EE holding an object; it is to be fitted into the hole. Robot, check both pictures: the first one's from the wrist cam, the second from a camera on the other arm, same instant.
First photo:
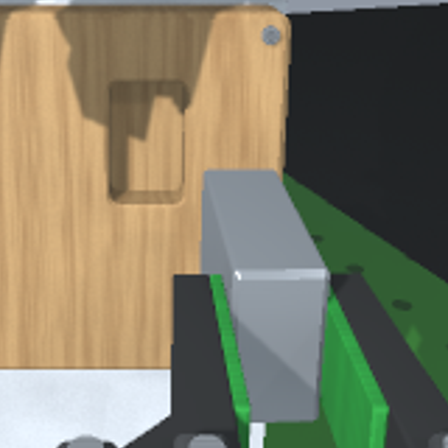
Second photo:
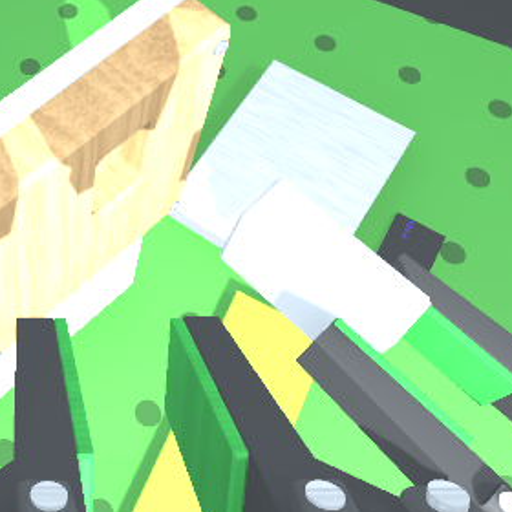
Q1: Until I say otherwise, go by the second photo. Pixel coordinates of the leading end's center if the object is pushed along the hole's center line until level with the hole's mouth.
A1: (169, 148)

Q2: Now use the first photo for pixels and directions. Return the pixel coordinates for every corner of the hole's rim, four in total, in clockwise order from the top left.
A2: (108, 82), (186, 82), (183, 205), (109, 205)

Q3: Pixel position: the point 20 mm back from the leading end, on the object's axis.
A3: (251, 274)

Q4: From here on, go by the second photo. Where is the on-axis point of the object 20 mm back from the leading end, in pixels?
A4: (306, 267)

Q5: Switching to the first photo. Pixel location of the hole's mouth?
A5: (147, 145)

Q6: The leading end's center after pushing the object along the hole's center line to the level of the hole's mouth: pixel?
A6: (222, 180)

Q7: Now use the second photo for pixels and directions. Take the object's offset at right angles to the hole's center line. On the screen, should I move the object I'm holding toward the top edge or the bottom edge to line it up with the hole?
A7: bottom

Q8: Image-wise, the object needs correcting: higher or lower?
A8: Lower

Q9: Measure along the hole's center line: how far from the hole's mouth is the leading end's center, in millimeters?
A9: 29.6 mm

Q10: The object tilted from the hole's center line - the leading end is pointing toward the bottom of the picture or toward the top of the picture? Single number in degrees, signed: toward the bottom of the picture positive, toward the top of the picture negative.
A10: 1

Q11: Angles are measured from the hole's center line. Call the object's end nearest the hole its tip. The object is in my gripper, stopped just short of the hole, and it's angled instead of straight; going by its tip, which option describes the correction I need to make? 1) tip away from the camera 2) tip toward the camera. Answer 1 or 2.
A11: 1

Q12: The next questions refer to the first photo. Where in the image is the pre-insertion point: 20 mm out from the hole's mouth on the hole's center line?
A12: (148, 173)

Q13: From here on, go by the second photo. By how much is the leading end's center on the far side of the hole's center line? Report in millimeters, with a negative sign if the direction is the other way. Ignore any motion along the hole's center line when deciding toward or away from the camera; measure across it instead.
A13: 17.5

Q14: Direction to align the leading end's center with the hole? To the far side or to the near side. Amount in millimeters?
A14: 17.5 mm to the near side

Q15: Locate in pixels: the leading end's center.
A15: (247, 217)

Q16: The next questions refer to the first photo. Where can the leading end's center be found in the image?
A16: (236, 229)

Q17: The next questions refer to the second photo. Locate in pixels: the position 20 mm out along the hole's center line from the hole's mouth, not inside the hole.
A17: (175, 222)

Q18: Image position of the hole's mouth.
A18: (122, 172)
